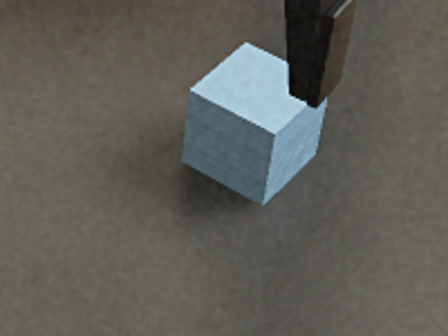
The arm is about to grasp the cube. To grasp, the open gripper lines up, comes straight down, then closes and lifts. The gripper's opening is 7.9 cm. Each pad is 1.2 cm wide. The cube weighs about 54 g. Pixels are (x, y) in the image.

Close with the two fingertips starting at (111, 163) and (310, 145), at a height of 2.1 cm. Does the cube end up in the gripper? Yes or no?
No
